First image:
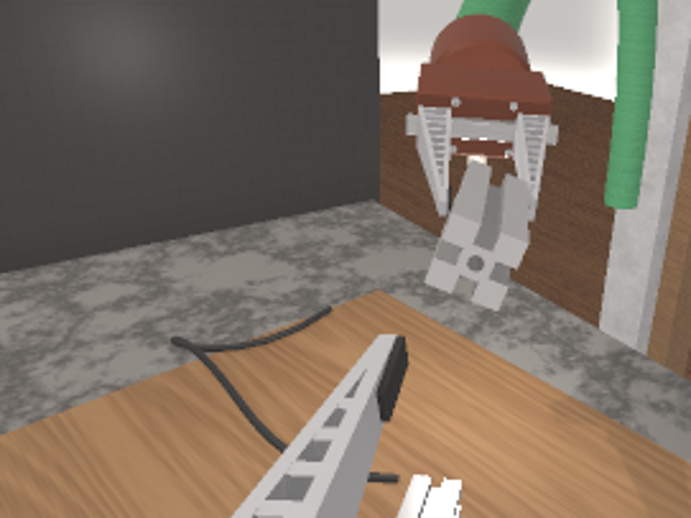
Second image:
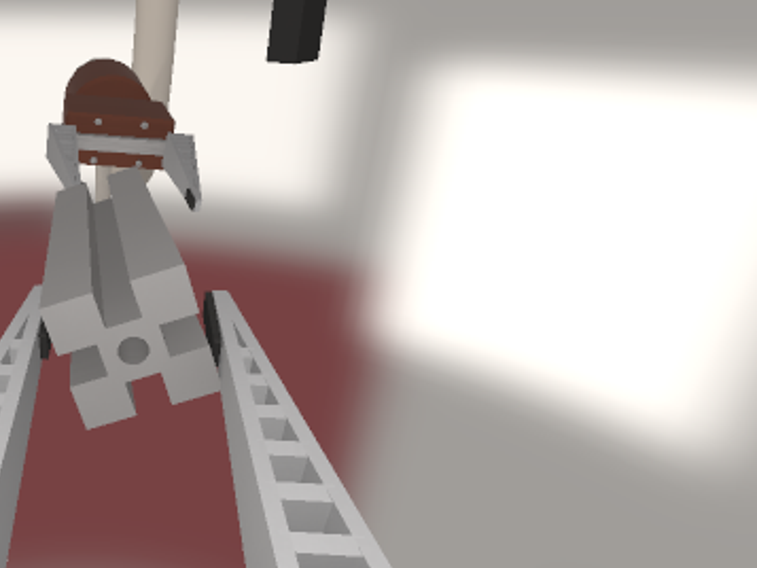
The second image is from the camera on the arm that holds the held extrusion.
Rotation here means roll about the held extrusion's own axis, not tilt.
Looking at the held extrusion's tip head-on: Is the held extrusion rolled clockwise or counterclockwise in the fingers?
clockwise
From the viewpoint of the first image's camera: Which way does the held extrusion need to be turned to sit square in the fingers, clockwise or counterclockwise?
counterclockwise
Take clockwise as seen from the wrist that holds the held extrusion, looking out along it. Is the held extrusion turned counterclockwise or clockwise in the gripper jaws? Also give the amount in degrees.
counterclockwise, 18.1°
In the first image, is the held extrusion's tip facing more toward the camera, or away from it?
toward
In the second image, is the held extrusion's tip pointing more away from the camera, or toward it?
away
